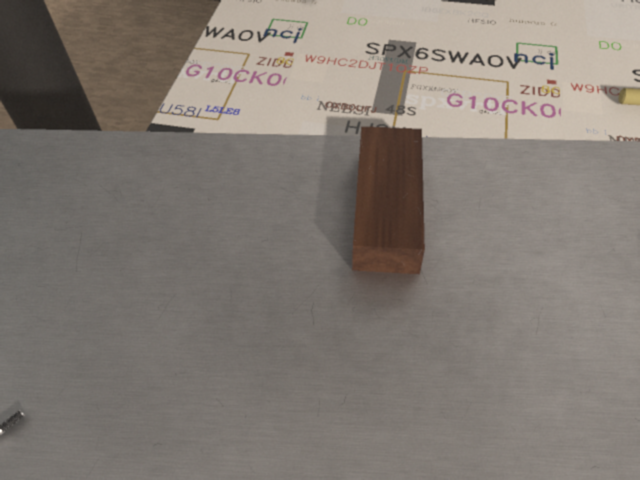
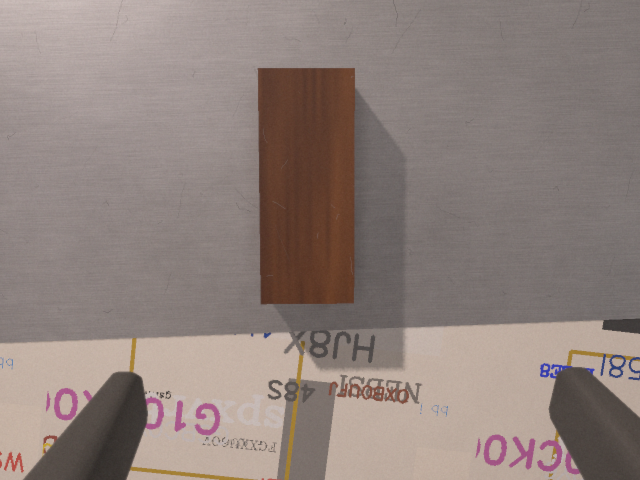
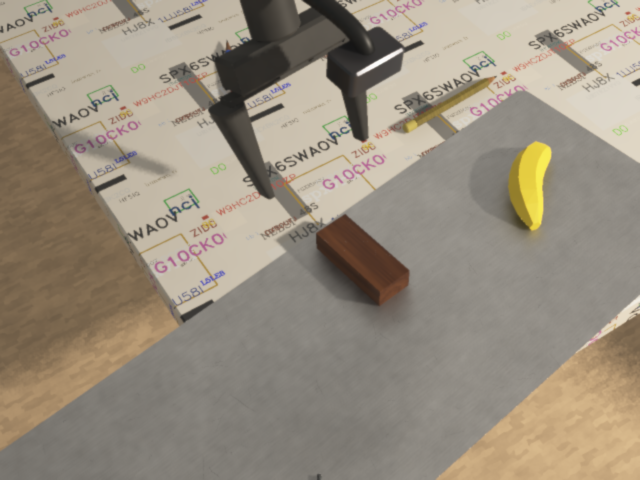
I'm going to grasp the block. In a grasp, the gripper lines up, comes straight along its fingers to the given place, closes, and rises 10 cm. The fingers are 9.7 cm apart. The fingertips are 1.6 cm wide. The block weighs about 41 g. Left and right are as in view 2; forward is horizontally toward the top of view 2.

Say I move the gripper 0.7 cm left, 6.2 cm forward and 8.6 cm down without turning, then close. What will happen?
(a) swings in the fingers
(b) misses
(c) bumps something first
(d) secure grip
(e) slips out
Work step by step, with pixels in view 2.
Open fingertips: (188, 156) and (440, 156)
Their height above the table: 1.4 cm
Way in: clear.
The fingers overlap it by 1.1 cm from their tips.
Width at the pads: 3.5 cm
Once gripped, the pads press on it head-on.
Weight: about 41 g
Center of mass: (306, 188)
The pads can hold that.
Answer: d

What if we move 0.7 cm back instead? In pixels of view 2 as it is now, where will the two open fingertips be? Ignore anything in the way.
(146, 425) and (551, 420)

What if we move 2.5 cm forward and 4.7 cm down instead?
(186, 265) and (490, 263)
